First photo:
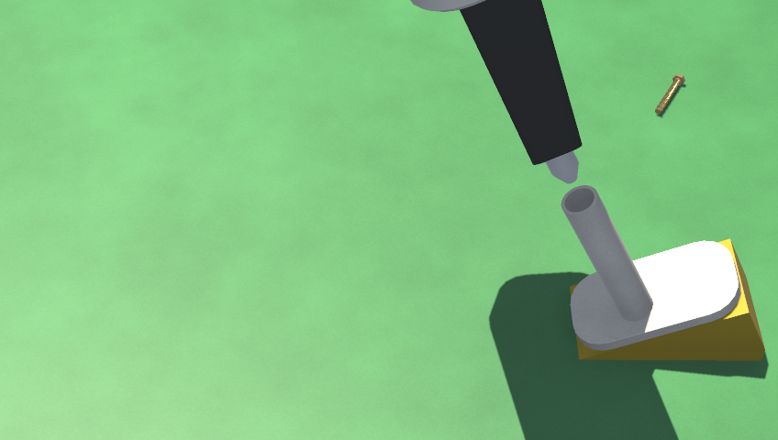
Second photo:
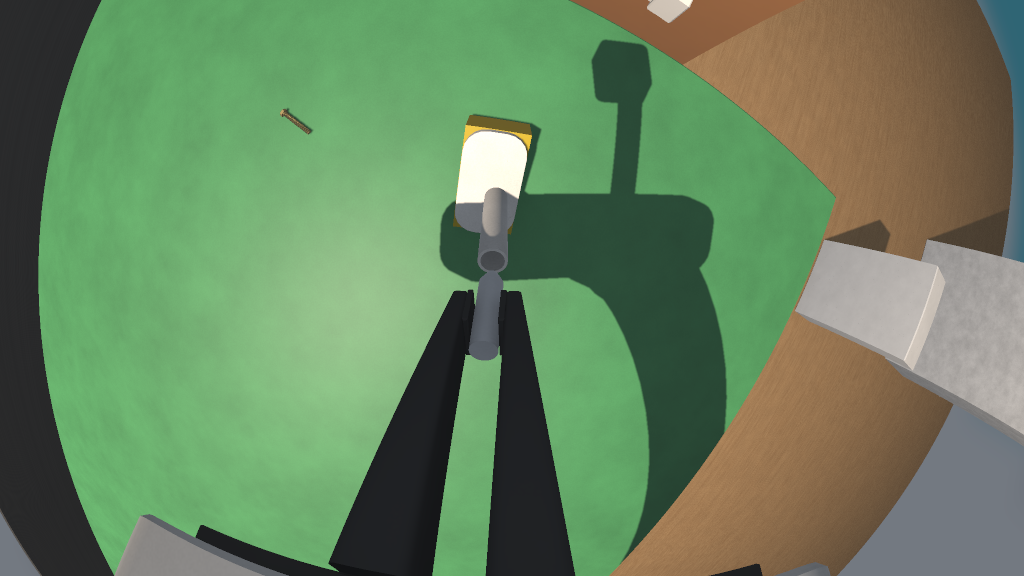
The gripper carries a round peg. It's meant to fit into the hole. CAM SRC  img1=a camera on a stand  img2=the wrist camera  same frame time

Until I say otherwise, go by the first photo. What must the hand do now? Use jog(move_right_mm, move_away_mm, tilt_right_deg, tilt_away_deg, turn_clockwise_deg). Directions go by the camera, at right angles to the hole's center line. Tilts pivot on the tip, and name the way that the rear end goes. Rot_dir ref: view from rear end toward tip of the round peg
jog(-0.8, 0.2, 0, -2, 0)
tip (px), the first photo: (570, 178)
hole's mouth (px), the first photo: (579, 200)
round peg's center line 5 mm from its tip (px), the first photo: (565, 168)
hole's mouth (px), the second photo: (492, 261)
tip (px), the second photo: (492, 274)
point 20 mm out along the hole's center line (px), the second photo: (491, 291)
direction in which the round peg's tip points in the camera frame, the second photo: [0.03, -0.63, 0.77]
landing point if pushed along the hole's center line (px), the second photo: (493, 259)
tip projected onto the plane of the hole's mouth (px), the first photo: (581, 199)
